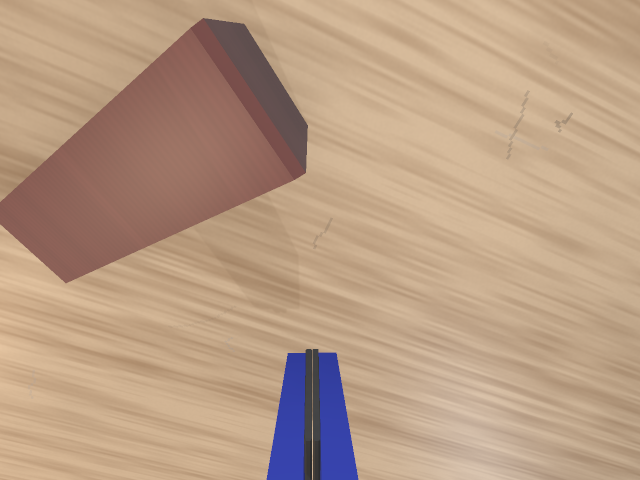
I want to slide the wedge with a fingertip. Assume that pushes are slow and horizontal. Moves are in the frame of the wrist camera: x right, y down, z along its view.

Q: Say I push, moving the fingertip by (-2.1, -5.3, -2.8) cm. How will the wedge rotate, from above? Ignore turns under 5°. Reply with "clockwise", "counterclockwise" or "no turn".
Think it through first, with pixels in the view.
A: The push goes from (312, 371) to (200, 139).
In the view, it goes mostly up.
The center of mass is at (163, 159).
The push's line passes right of the center of mass.
Pushing up, right of the center of mass, turns it counterclockwise.
Answer: counterclockwise

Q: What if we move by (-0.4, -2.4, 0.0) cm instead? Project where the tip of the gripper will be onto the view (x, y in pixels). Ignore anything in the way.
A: (298, 278)

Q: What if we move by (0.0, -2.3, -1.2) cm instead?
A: (311, 287)

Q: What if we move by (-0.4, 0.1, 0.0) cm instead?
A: (296, 375)

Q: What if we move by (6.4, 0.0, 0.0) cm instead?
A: (558, 372)

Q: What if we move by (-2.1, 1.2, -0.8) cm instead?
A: (222, 432)
